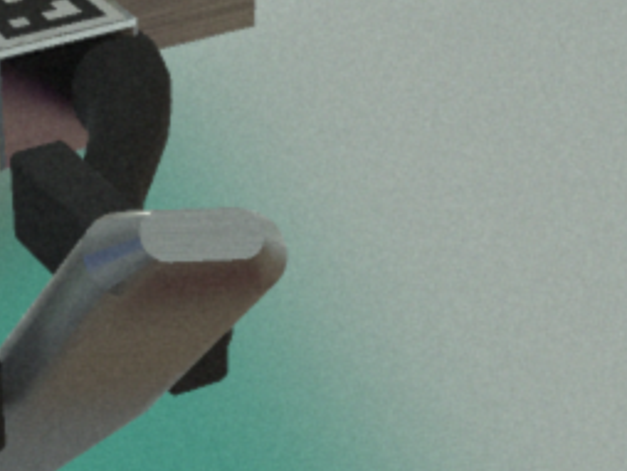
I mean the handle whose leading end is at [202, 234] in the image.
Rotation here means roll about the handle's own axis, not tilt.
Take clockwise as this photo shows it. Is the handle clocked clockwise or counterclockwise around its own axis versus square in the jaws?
clockwise
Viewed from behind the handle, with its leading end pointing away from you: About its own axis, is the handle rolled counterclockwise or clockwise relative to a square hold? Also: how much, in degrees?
counterclockwise, 14 deg
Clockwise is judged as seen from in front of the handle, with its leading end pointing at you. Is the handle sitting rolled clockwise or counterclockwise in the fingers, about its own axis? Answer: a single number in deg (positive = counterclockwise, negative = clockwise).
-14
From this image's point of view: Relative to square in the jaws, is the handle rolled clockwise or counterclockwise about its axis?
clockwise
